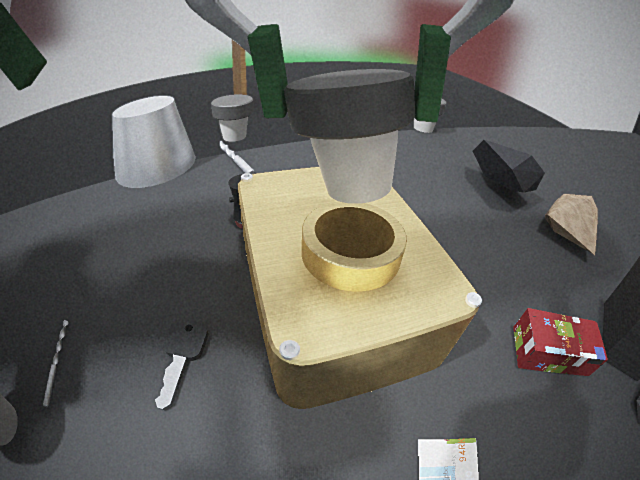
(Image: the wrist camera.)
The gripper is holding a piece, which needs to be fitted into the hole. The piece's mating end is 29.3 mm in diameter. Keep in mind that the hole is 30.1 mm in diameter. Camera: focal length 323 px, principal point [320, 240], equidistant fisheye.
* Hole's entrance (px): [355, 230]
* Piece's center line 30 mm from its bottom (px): [351, 106]
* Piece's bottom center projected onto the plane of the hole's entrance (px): [354, 218]
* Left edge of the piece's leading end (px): [327, 188]
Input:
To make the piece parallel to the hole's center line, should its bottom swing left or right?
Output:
Left
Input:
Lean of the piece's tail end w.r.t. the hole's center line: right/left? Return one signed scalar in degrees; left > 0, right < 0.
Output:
12
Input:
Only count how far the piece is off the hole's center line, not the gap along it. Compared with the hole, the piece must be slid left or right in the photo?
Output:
Right
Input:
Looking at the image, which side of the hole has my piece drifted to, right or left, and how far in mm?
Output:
Left, 0.7 mm
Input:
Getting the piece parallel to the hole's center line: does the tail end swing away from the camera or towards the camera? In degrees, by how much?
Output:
Towards, 3°
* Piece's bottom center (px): [359, 187]
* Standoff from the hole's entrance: 14.1 mm
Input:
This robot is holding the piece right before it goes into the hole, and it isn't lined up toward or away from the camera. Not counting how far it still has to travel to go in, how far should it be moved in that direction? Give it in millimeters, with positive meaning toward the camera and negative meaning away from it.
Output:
+7.4 mm
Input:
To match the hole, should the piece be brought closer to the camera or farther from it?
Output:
Closer
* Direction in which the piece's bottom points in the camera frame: [0.14, 0.80, 0.58]
